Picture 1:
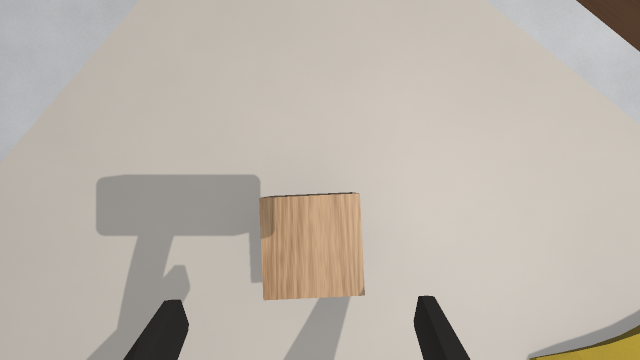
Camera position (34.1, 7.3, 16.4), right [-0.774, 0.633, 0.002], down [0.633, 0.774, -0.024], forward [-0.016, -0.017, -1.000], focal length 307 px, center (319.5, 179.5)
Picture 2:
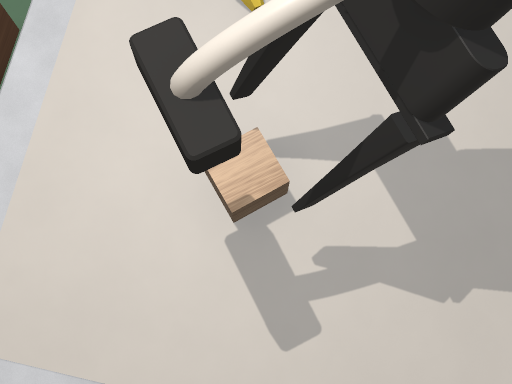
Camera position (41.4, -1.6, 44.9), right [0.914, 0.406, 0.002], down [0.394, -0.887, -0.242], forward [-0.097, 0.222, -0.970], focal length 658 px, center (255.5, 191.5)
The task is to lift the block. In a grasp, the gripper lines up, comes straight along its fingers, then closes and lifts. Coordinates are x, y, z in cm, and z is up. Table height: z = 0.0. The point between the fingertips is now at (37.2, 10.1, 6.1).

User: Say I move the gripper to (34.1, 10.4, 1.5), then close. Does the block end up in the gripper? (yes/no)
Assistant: no

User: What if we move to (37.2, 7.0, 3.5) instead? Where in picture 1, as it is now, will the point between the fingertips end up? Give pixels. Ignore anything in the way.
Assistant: (256, 227)

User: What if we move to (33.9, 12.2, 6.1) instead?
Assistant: (416, 294)
